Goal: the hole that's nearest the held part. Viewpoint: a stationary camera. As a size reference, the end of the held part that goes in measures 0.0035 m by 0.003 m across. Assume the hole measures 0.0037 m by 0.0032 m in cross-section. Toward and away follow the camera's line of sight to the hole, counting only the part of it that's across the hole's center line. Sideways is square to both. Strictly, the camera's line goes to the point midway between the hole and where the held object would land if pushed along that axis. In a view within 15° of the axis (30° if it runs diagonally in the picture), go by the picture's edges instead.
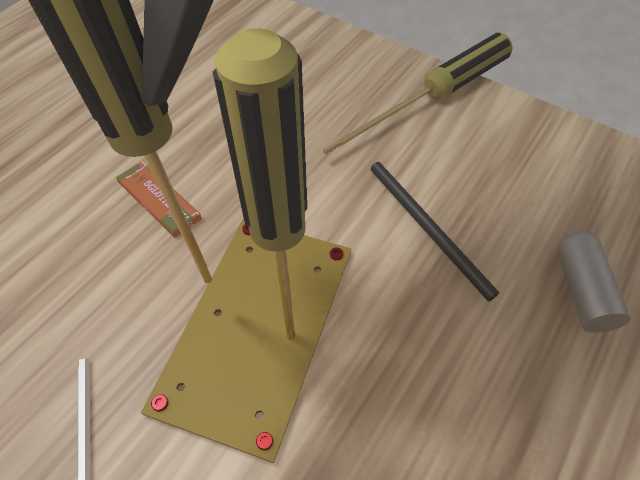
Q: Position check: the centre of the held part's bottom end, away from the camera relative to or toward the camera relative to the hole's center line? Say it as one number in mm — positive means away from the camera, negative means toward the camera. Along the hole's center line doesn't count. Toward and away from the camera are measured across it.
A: 1.7
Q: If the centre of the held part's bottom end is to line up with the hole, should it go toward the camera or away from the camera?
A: toward
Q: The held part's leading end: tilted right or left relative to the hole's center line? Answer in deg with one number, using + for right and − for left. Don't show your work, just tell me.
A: 2
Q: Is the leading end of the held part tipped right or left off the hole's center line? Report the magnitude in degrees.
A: right, 2 degrees
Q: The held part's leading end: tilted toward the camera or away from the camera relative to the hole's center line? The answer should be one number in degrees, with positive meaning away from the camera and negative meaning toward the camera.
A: 1
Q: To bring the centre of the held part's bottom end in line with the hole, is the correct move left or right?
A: left
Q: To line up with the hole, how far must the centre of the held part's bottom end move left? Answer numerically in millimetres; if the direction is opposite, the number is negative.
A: 1.0
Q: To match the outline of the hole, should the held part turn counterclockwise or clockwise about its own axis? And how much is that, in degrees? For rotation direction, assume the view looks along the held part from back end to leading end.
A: Unclear from this view: probably between 0 degrees and 33 degrees counterclockwise. I'd look again from closer, or from another side.
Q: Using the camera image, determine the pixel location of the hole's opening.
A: (217, 312)
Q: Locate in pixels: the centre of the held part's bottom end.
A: (208, 279)
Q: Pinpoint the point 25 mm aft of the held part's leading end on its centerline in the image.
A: (192, 246)
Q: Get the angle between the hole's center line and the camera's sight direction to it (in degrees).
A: 28 degrees
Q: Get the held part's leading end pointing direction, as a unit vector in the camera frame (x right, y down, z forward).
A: [0.03, 0.53, 0.85]
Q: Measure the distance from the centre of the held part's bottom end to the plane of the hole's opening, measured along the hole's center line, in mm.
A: 24.5 mm
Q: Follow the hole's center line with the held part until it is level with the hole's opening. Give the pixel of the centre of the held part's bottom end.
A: (218, 308)
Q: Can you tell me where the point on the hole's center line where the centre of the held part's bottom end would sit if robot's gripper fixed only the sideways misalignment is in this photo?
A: (207, 284)
